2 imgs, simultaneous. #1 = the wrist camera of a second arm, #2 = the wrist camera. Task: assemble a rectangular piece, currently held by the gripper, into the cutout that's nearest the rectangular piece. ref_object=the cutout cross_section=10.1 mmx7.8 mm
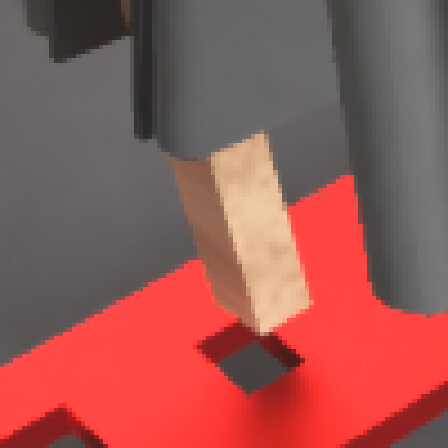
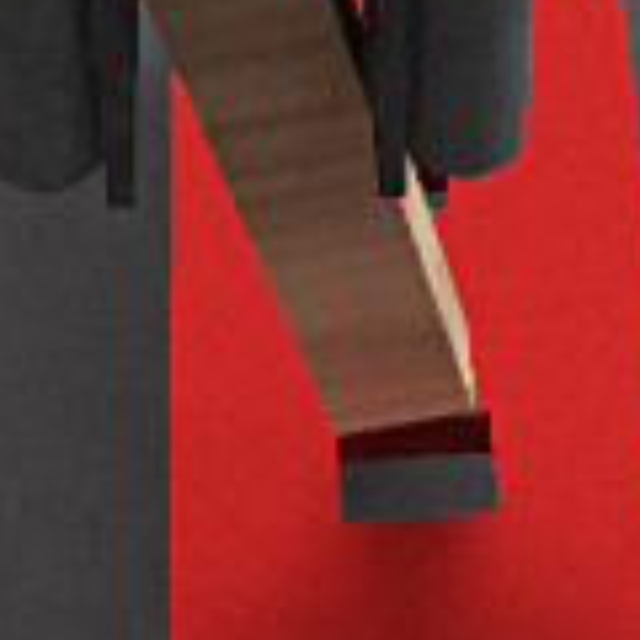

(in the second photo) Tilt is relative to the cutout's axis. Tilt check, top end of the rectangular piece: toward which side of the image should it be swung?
Right

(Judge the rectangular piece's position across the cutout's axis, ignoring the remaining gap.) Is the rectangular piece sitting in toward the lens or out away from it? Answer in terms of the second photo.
out

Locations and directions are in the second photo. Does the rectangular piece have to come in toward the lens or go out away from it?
in

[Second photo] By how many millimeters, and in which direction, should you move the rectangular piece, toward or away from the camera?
2.8 mm toward the camera
